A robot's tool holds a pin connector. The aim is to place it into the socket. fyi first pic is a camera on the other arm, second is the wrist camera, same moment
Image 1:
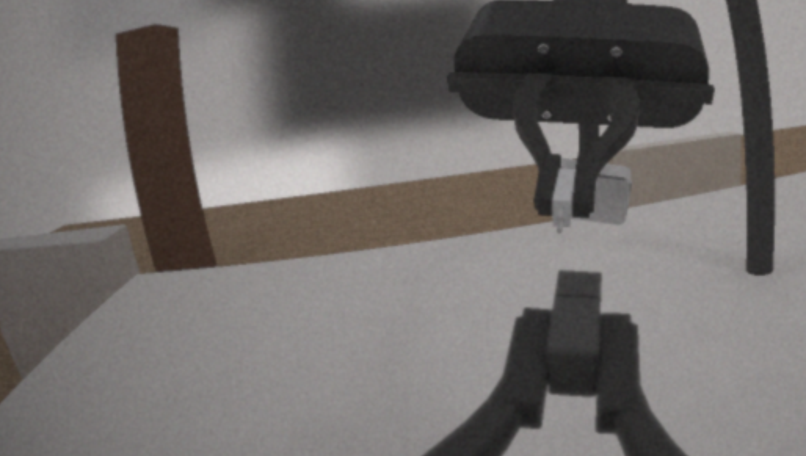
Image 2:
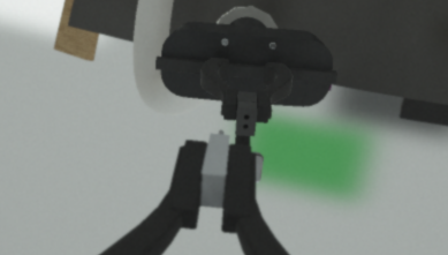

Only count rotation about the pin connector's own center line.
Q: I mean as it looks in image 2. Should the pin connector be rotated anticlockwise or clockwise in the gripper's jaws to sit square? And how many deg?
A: 0°
